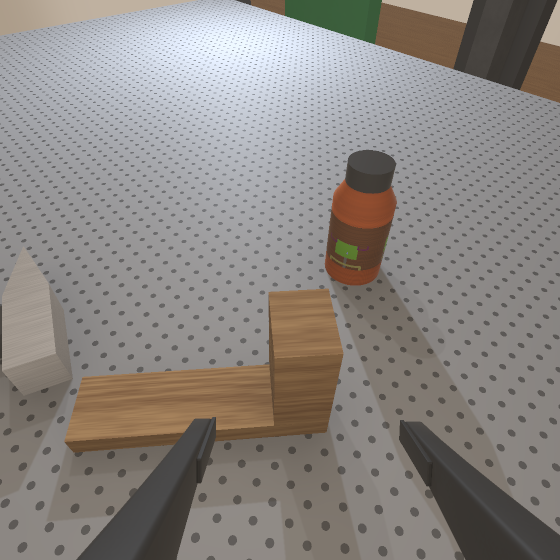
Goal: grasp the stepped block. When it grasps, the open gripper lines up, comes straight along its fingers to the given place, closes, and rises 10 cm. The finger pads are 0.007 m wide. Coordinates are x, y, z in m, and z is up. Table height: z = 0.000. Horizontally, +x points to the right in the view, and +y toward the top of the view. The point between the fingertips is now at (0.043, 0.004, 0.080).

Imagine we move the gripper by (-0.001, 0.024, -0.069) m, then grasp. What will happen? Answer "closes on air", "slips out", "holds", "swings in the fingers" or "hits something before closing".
closes on air

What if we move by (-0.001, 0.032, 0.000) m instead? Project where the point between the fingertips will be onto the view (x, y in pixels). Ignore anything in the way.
(302, 345)

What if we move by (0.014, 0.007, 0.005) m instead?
(350, 401)
